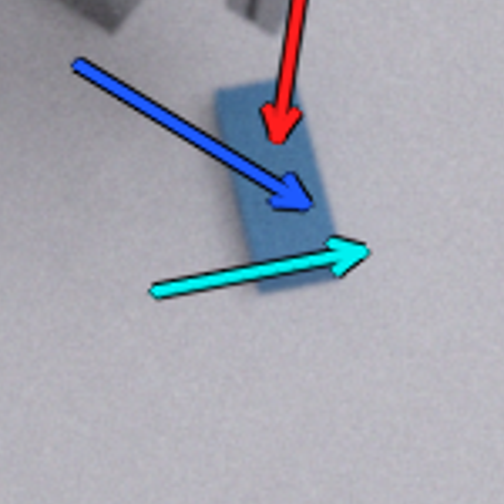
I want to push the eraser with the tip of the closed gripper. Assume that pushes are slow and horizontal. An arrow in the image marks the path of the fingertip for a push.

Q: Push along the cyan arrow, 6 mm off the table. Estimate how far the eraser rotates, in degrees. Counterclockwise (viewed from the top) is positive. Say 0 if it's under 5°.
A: 51
